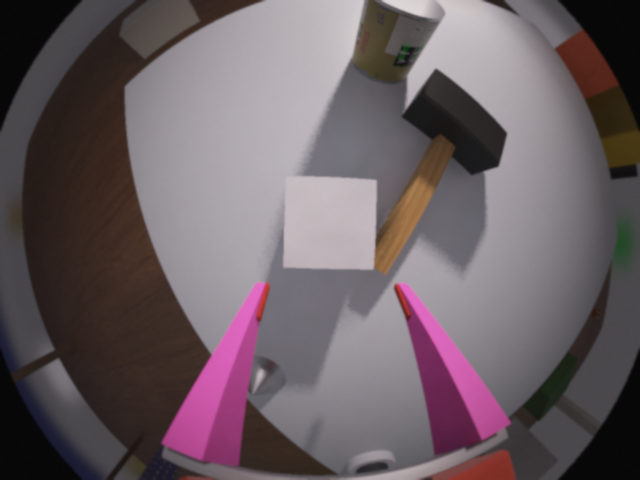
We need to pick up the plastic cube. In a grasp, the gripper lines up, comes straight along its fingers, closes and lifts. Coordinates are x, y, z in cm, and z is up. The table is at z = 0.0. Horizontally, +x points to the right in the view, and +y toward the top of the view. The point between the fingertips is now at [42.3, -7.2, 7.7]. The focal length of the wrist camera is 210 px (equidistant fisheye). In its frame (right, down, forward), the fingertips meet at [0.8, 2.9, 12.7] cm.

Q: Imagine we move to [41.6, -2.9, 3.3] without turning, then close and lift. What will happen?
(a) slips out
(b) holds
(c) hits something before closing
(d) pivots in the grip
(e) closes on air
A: b

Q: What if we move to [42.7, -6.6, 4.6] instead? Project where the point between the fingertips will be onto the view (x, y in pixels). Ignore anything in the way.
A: [336, 268]

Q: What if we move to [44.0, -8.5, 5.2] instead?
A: [353, 294]
